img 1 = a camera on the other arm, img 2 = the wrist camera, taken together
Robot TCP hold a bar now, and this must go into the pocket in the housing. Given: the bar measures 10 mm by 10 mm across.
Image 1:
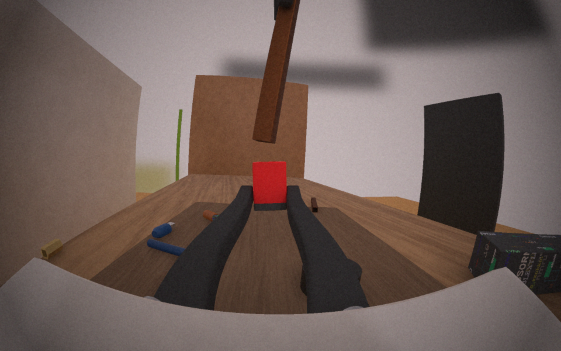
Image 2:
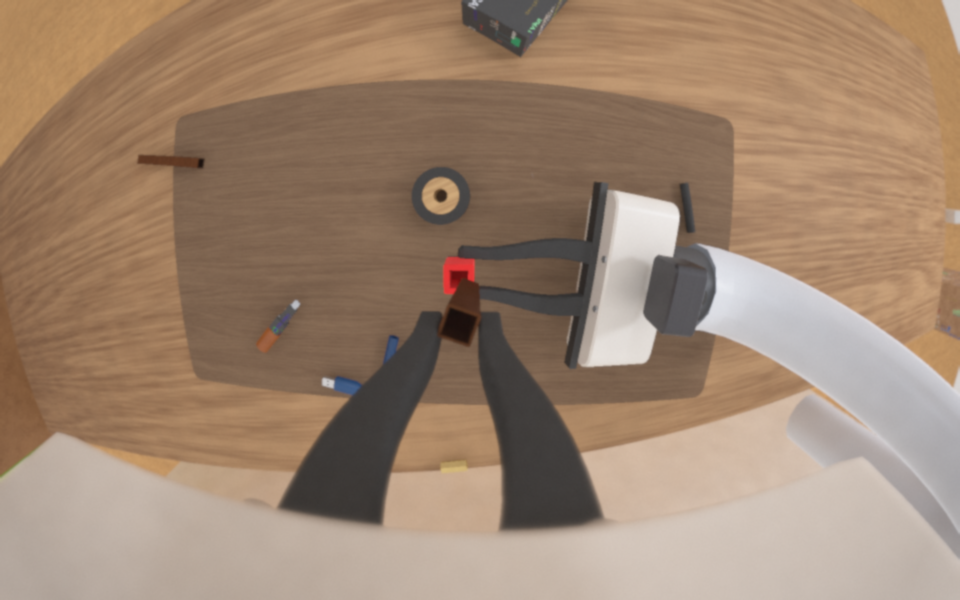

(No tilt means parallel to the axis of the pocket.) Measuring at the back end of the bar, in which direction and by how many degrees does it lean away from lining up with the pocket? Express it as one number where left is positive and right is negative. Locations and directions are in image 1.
-10°

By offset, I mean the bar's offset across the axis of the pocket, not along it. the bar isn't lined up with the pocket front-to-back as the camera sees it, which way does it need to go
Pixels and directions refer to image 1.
back, away from the camera

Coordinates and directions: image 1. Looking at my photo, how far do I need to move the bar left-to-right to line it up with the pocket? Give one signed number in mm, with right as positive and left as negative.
+2.3 mm

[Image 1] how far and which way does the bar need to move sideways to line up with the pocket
2.3 mm right
